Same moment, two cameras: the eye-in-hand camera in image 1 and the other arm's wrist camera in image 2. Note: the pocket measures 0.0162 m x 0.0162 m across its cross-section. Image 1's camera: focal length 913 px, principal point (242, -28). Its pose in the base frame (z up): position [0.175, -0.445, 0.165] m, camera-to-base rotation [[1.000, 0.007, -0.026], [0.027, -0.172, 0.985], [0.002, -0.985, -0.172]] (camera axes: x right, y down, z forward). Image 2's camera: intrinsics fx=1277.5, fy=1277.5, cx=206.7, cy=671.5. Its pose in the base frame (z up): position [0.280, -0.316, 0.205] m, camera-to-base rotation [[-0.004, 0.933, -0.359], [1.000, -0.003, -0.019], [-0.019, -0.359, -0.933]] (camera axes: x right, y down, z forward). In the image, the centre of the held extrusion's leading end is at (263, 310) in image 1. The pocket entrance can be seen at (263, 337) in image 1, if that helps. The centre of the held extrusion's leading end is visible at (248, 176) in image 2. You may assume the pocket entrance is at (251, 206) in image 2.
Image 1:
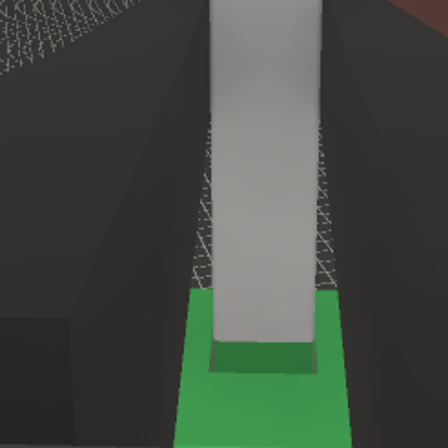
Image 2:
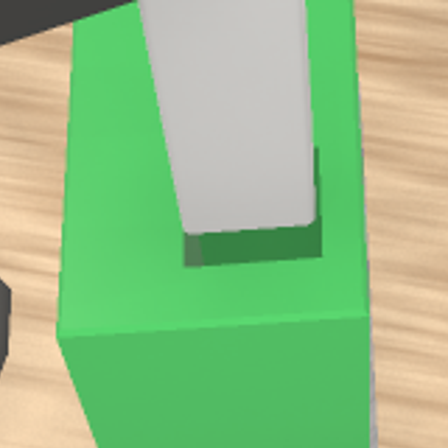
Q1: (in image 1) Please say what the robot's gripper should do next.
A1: It's lined up and straight, so push it straight in.
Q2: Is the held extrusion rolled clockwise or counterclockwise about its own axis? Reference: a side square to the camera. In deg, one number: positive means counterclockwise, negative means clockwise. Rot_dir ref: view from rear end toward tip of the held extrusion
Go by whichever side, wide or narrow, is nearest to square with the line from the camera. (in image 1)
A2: 0
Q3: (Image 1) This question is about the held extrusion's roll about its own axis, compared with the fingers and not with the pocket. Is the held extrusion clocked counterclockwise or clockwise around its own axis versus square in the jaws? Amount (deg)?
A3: 0 degrees
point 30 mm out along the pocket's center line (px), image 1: (264, 164)
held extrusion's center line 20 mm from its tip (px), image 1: (264, 194)
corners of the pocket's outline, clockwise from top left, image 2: (184, 158), (318, 146), (322, 257), (182, 268)
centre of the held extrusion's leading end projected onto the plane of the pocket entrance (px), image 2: (251, 206)
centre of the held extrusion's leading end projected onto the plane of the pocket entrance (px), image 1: (263, 337)
